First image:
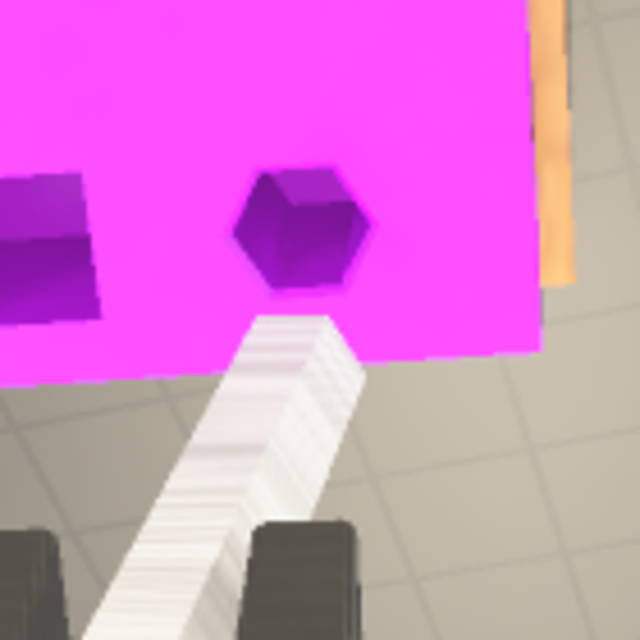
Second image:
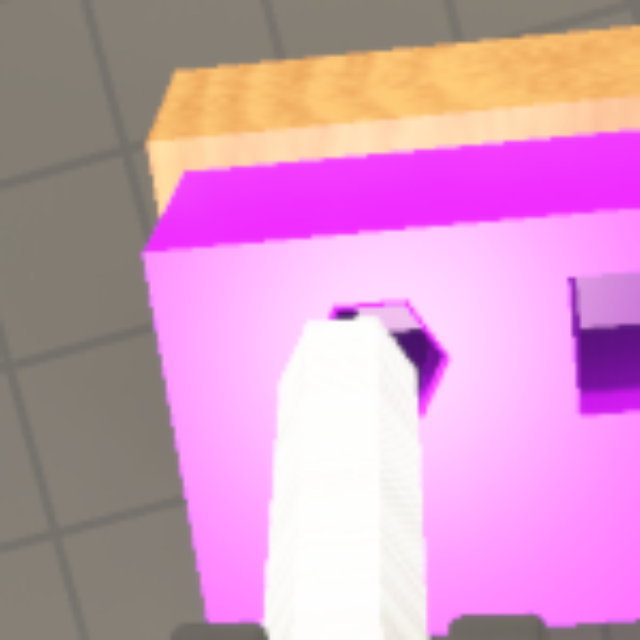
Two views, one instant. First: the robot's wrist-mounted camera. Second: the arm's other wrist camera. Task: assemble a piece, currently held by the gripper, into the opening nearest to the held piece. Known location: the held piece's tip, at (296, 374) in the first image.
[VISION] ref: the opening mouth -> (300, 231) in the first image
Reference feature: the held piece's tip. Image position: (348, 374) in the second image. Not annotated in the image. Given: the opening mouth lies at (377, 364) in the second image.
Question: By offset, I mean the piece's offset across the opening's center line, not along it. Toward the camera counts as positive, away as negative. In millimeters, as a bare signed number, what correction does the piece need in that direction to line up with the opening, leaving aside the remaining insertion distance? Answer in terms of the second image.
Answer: -5
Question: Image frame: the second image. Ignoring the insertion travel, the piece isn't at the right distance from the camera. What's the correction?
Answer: Move it farther from the camera.
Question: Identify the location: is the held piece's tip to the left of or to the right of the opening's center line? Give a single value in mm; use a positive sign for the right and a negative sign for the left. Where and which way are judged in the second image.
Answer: -2
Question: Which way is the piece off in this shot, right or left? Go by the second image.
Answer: It's off to the left.
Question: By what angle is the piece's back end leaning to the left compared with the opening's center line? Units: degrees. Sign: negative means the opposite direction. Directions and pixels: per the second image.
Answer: -5
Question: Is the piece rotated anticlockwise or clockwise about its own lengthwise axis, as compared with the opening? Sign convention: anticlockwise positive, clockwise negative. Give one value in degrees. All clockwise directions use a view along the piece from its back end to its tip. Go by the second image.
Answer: -2
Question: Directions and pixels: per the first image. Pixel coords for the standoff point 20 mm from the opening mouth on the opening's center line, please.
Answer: (279, 323)
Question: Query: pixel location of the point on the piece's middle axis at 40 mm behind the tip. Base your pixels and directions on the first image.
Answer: (193, 594)
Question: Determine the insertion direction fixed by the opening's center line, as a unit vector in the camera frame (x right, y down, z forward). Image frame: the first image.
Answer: [0.09, -0.51, 0.85]
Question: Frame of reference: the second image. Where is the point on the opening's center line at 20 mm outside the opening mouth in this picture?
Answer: (358, 456)
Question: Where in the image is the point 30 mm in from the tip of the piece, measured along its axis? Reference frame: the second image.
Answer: (345, 554)
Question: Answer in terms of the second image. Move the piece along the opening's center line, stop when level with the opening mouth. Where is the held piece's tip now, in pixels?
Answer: (365, 303)
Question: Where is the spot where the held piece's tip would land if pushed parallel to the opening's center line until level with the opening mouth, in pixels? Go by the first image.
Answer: (311, 296)
